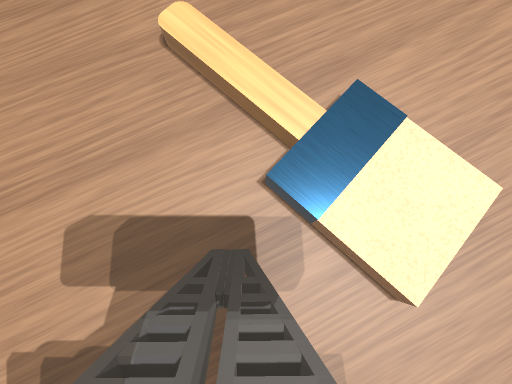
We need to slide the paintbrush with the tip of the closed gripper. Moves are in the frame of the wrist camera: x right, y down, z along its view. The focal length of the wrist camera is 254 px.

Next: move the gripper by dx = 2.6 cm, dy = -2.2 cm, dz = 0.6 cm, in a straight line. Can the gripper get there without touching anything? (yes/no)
no

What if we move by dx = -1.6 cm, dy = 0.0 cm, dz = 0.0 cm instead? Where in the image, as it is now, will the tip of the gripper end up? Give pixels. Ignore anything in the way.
[187, 255]
